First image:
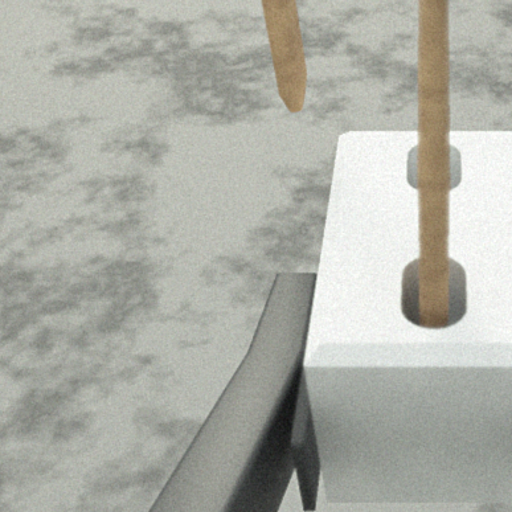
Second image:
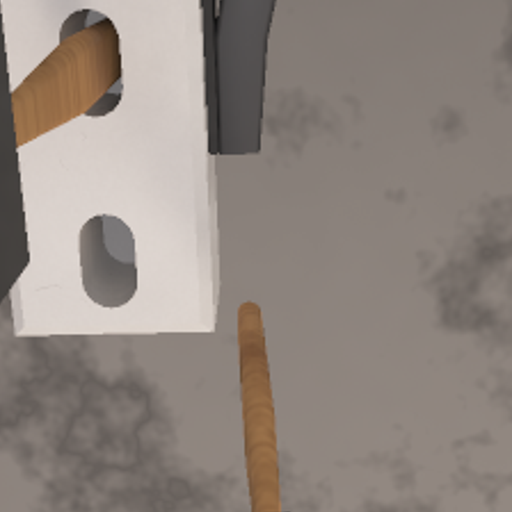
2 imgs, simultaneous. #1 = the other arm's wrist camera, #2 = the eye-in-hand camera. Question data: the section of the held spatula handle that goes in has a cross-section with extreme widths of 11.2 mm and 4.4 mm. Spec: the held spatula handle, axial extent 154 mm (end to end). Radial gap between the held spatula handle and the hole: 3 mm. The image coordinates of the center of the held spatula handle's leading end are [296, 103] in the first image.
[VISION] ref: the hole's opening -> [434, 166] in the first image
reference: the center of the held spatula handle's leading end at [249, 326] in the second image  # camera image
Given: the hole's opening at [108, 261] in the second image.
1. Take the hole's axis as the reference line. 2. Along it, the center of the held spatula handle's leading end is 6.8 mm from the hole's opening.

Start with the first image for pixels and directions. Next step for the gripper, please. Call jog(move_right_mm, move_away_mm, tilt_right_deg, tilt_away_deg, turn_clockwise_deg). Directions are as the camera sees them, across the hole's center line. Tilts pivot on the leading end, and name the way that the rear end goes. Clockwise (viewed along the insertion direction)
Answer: jog(24.5, -13.1, 2, 0, 0)
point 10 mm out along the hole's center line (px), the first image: [434, 117]
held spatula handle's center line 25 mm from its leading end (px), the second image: [253, 369]
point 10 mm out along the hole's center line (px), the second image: [101, 275]
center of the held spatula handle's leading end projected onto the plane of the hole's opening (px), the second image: [249, 316]
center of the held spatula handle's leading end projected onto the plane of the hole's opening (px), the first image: [300, 134]

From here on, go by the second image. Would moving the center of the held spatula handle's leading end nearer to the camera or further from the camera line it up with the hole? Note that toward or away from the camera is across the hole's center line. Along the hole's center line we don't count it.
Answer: nearer

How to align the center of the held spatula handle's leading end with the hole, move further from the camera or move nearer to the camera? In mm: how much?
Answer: 3.1 mm nearer
